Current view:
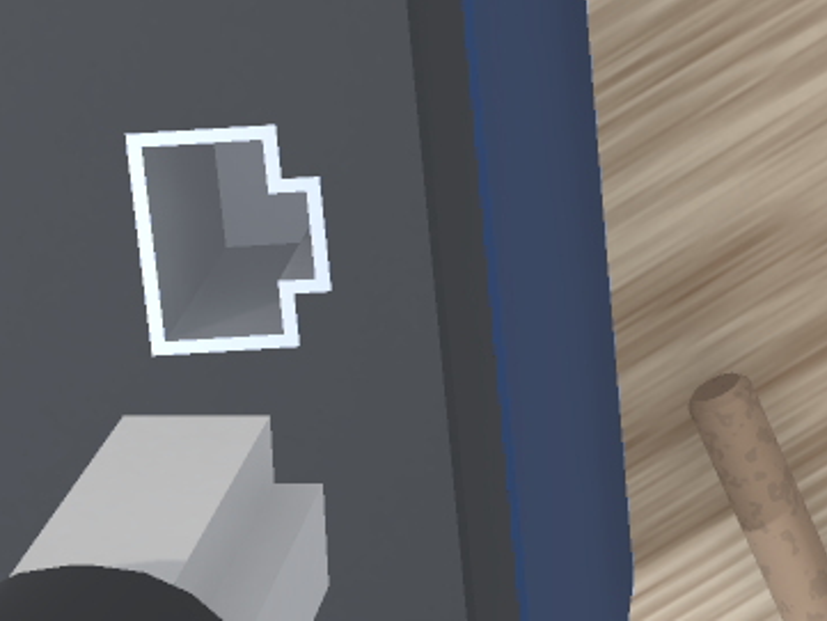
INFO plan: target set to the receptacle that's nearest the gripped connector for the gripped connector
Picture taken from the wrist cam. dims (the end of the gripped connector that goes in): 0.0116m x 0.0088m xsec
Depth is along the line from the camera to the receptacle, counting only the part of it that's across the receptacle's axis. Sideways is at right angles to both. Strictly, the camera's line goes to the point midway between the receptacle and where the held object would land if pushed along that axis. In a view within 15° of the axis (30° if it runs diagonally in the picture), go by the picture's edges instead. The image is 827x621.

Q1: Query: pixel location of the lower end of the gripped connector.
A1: [206, 532]
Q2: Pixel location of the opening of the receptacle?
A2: [213, 241]
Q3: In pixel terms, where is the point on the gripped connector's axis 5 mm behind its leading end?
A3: [173, 589]
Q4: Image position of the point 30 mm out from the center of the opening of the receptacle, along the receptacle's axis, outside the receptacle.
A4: [53, 480]
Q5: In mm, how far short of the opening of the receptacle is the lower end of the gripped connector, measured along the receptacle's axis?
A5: 32.0 mm
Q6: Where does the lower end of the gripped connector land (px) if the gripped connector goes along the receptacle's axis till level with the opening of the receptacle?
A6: [341, 266]
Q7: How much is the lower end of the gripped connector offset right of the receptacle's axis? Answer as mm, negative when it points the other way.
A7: 7.2
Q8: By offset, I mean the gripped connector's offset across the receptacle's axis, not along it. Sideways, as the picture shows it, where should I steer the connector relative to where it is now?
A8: Further left
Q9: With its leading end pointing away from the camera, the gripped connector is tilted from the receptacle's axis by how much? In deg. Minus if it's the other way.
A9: -1
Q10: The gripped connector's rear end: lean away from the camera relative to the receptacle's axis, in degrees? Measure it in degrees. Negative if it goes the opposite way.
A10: 1
